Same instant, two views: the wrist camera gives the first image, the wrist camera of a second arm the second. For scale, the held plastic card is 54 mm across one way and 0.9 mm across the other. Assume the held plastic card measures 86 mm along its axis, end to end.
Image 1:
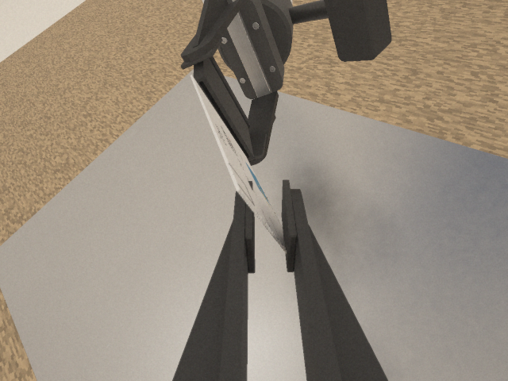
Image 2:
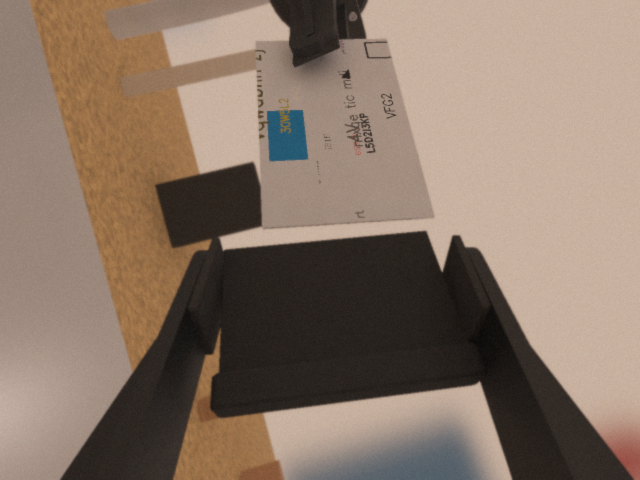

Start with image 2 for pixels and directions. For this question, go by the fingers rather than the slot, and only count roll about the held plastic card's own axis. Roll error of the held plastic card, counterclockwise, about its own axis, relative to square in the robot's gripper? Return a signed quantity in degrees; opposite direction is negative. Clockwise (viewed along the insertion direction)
25

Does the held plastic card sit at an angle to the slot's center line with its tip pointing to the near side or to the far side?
far side

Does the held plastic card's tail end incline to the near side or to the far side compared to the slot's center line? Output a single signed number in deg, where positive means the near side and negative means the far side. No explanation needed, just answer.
11

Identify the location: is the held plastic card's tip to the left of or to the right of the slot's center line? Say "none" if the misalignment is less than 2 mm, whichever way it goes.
right

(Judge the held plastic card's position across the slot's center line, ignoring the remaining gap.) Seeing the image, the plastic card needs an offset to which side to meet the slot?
The left

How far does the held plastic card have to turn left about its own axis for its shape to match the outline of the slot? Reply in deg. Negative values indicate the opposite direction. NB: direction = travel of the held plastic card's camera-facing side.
1

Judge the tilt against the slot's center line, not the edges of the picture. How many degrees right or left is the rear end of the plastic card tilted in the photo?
3° right.

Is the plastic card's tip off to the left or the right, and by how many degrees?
The left, 3°
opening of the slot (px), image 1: (227, 124)
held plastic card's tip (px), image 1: (221, 120)
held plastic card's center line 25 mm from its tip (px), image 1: (232, 144)
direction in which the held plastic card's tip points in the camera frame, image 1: [-0.29, -0.62, 0.73]
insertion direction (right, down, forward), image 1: [-0.13, -0.71, 0.69]
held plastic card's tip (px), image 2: (350, 223)
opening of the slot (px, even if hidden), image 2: (327, 245)
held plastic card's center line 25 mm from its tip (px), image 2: (340, 158)
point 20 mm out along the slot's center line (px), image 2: (319, 196)
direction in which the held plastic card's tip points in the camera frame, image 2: [0.10, 0.89, -0.43]
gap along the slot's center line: 7 mm
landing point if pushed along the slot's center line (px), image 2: (354, 242)
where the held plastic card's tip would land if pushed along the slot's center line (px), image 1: (220, 112)

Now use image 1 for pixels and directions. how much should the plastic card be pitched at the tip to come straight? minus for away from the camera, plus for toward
+5°

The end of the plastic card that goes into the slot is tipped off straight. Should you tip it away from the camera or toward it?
toward

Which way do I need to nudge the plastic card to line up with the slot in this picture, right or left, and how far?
Right, 3 mm

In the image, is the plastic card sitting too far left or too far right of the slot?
Left
